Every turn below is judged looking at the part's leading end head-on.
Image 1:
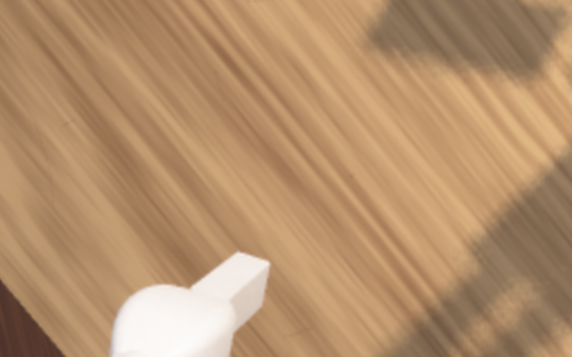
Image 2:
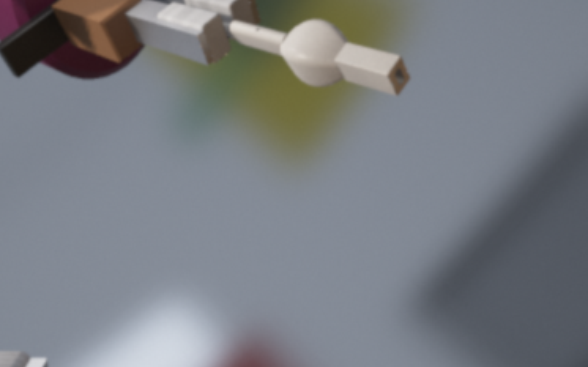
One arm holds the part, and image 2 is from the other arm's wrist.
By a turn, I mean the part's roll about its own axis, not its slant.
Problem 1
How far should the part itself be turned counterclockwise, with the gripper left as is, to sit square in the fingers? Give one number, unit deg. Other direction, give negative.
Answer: -19
